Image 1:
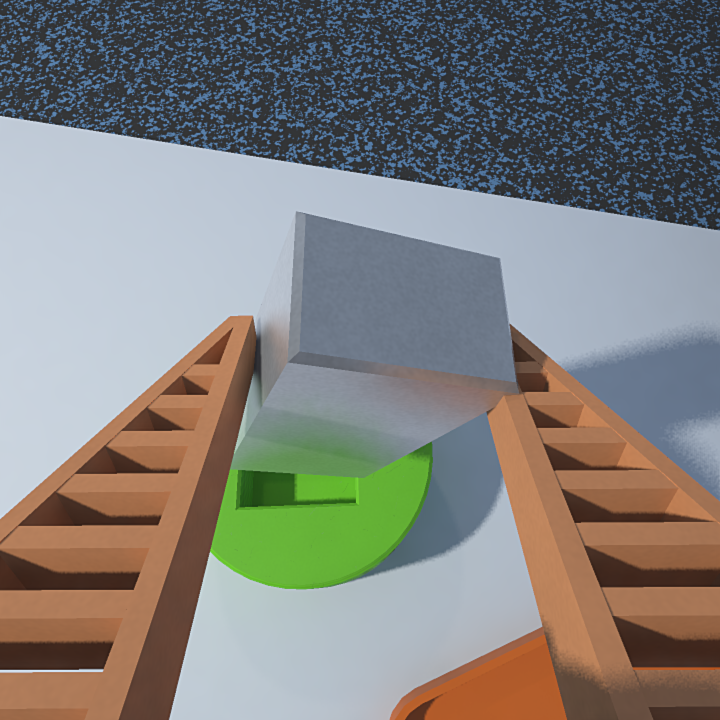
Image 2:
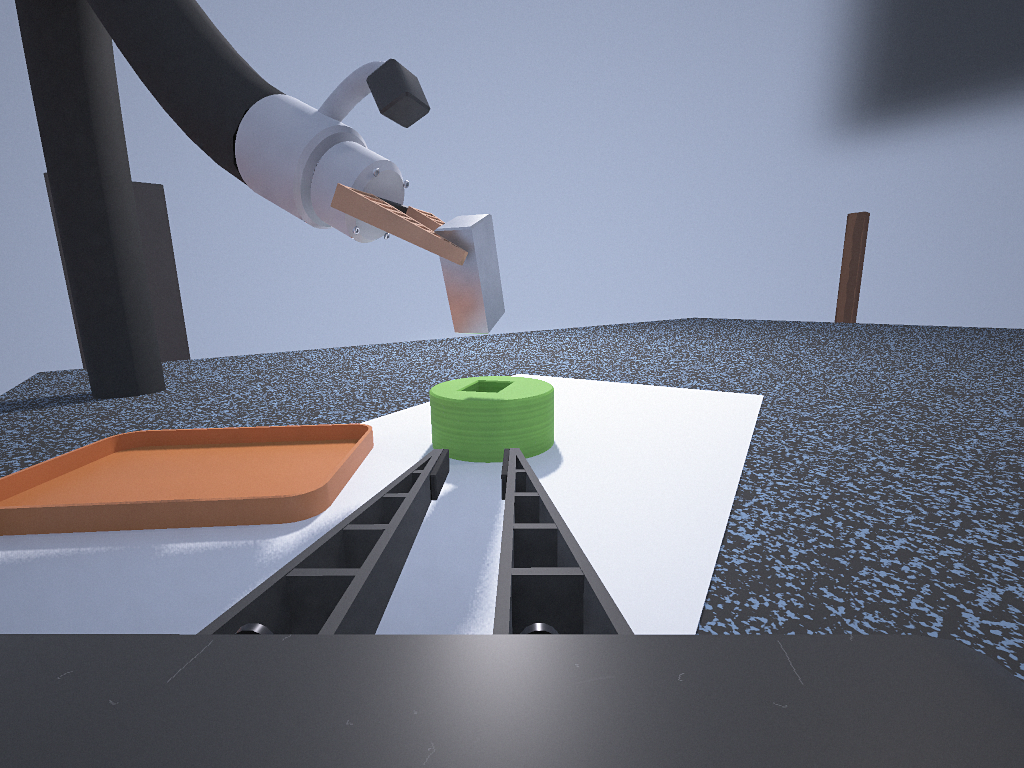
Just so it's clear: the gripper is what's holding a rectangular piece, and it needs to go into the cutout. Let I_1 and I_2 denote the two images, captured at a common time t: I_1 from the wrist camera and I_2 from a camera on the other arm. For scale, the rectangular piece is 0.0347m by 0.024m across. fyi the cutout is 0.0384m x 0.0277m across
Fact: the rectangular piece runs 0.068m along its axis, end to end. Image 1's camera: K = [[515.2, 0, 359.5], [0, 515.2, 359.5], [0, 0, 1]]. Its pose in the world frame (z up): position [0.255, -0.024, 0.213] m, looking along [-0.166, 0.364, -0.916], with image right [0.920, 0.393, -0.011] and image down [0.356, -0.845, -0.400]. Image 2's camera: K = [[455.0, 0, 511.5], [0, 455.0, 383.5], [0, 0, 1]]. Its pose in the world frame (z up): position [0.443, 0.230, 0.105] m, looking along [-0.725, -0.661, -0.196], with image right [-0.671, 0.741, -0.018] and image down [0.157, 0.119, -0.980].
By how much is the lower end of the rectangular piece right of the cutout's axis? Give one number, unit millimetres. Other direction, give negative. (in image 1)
5.6

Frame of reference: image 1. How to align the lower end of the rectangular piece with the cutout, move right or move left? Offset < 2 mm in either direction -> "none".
left

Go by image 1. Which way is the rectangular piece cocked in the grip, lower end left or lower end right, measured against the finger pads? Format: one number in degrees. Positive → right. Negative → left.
-21

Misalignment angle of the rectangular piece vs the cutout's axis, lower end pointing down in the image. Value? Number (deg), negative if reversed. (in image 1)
1

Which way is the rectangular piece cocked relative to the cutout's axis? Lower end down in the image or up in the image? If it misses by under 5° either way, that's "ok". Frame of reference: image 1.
ok

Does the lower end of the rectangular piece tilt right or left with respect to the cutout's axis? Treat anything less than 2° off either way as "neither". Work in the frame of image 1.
left

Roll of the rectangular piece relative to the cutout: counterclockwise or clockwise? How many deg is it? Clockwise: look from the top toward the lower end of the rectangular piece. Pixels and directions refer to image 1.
2° clockwise

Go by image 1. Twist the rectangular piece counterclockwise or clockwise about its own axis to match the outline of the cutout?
counterclockwise

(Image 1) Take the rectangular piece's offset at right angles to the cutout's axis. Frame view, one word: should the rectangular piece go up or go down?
up

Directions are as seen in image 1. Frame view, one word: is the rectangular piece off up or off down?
down
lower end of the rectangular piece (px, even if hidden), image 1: (298, 427)
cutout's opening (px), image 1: (298, 462)
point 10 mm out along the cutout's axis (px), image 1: (294, 455)
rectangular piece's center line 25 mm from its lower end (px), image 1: (326, 396)
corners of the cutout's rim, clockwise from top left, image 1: (243, 425), (353, 421), (356, 502), (238, 507)
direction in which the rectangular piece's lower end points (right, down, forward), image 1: [-0.34, 0.39, 0.86]
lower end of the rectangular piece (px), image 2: (481, 323)
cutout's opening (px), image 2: (487, 385)
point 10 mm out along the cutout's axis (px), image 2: (486, 372)
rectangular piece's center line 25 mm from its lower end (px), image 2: (475, 288)
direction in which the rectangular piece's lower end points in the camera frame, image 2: [0.12, 0.85, 0.51]
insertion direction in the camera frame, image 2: [0.02, 0.98, 0.20]
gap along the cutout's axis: 44.7 mm
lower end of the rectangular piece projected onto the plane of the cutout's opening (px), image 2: (483, 387)
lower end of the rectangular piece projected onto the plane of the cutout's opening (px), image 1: (314, 464)

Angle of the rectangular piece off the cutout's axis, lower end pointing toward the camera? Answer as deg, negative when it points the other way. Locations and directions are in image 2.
-19
